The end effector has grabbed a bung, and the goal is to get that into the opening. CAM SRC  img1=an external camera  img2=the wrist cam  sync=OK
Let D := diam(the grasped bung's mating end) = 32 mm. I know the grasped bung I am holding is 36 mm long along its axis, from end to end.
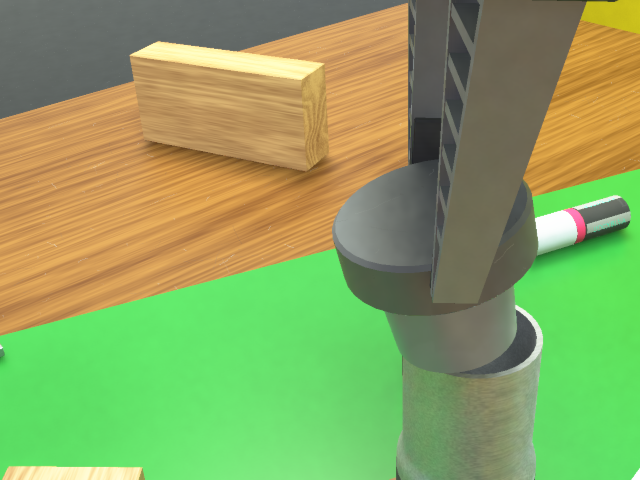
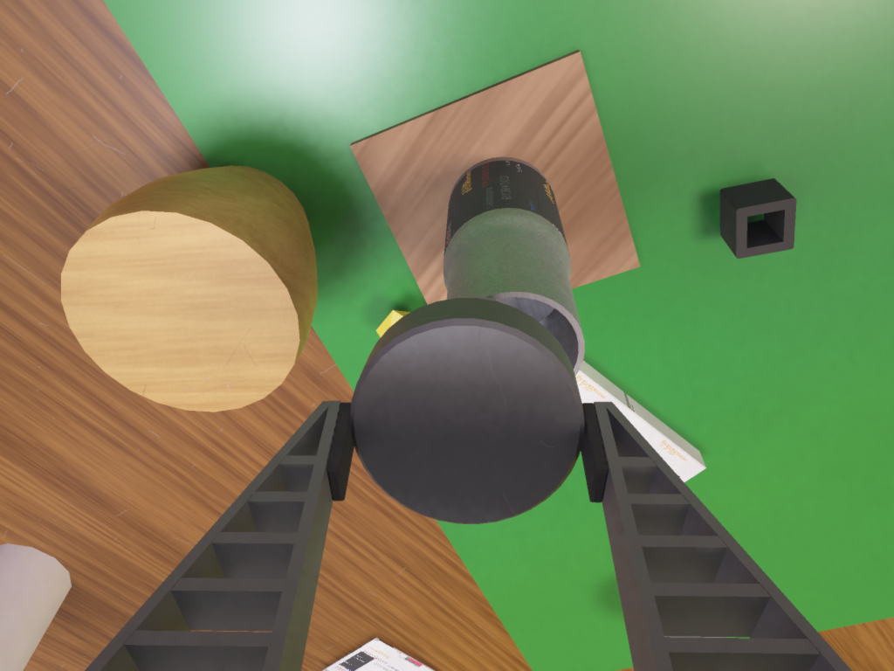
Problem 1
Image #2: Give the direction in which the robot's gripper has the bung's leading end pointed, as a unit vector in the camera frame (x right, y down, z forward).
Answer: [0.07, -0.37, 0.92]

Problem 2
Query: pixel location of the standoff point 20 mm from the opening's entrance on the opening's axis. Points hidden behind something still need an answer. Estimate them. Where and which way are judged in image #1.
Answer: [475, 268]

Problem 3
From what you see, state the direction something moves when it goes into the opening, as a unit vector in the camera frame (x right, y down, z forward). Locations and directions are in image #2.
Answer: [0.04, -0.55, 0.83]

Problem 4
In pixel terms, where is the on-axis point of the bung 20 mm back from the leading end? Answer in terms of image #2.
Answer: [469, 392]

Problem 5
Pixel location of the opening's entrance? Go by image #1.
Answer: [471, 333]

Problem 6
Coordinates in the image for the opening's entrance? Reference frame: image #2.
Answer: [513, 353]

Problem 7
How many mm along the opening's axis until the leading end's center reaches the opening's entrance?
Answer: 9.0 mm

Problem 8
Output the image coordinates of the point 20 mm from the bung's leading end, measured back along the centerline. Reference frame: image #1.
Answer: [441, 265]

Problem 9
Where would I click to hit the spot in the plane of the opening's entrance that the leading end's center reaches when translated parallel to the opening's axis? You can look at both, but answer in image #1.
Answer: [454, 359]

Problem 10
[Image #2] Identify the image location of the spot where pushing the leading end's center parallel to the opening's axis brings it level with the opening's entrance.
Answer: [472, 333]

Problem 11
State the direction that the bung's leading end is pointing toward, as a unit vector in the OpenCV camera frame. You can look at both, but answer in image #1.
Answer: [0.25, 0.81, 0.53]

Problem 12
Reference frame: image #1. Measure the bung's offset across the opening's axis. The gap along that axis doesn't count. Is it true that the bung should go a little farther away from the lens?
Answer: Yes

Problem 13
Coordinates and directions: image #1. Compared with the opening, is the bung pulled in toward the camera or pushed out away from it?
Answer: Pulled in

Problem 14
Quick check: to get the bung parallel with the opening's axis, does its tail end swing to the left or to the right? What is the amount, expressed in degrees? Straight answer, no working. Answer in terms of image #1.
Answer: 11° right

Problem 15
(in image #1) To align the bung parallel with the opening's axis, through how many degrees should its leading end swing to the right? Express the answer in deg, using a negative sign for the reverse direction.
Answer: -11

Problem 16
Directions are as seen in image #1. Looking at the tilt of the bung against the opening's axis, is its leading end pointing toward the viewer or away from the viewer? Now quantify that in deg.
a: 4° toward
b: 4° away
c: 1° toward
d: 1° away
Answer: b

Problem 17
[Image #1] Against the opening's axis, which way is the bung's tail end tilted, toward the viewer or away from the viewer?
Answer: toward

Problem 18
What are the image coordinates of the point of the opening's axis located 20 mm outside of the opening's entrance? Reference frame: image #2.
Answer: [517, 403]

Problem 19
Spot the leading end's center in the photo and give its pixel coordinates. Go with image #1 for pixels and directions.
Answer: [455, 330]

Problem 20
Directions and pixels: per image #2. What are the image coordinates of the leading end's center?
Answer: [472, 354]

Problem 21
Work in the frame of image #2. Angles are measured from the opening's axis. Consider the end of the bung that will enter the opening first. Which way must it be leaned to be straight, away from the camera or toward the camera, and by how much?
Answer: Toward the camera, 12°

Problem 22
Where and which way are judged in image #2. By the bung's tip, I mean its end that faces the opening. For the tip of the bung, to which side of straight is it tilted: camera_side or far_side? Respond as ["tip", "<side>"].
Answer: ["tip", "far_side"]
